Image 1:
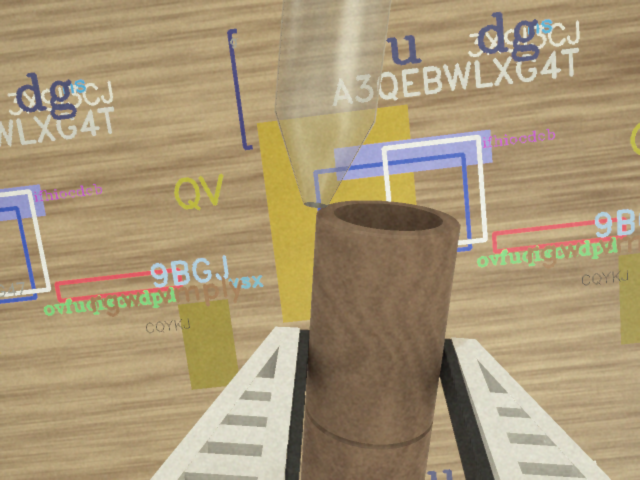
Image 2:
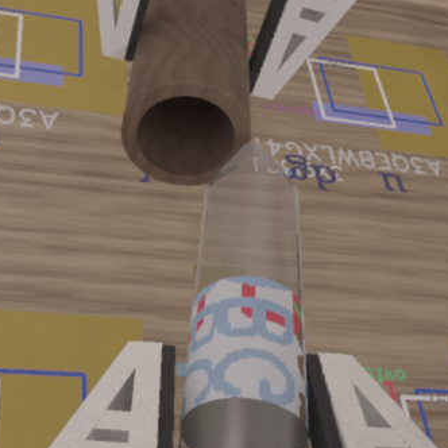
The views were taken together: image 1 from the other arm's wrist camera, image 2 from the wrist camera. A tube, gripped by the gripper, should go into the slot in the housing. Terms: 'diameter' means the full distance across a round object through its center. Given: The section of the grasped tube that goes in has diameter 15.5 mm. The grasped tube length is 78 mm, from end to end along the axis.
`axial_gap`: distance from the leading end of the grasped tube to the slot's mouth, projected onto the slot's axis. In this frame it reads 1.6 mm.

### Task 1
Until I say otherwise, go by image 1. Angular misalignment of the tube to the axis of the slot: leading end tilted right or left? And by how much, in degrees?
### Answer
Left, 3°

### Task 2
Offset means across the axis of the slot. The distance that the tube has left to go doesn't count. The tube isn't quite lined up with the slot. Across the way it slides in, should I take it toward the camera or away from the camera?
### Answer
away

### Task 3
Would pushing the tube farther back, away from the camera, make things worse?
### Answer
No

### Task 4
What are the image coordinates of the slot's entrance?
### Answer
(387, 215)

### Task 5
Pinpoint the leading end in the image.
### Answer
(315, 205)

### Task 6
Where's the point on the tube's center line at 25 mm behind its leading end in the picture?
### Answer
(332, 39)

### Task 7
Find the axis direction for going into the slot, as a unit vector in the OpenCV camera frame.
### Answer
[-0.06, 0.95, 0.30]

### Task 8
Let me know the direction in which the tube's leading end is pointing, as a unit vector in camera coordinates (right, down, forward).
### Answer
[-0.10, 0.95, 0.30]

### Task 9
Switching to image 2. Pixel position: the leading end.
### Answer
(252, 150)

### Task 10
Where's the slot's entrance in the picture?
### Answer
(185, 137)

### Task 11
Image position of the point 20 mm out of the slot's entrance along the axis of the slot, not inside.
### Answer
(180, 212)

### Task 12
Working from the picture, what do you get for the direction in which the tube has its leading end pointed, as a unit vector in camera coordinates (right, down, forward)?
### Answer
[0.13, -0.67, 0.73]

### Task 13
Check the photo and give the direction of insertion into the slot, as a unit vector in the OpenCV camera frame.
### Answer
[0.08, -0.69, 0.72]

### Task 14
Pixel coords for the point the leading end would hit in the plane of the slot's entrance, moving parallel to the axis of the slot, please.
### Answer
(252, 144)

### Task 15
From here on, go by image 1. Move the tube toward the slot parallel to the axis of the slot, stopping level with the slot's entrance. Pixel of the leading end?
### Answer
(314, 214)

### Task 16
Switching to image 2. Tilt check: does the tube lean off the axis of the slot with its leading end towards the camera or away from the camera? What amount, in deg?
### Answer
Away, 1°
